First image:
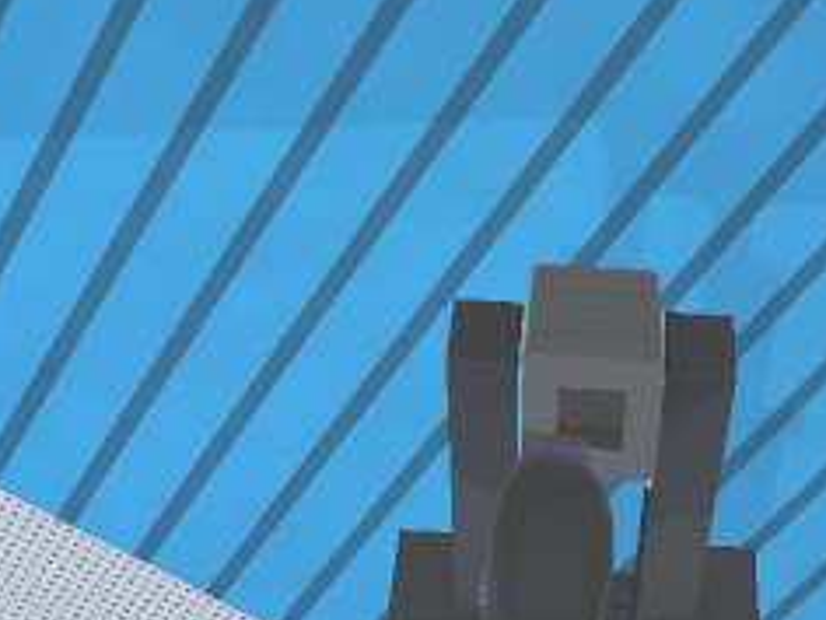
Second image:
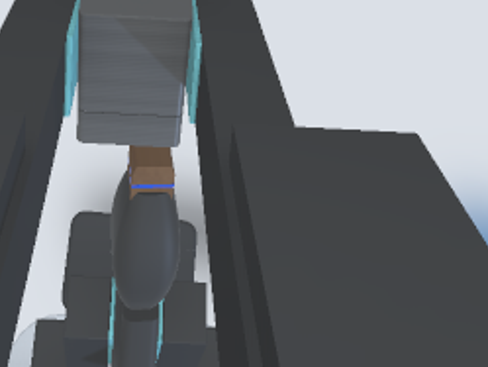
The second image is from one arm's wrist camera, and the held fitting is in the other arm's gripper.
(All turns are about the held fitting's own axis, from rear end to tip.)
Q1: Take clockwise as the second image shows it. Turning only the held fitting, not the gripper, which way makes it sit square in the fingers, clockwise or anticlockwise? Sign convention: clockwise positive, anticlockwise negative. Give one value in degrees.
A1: +6
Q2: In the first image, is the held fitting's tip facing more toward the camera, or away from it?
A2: Away
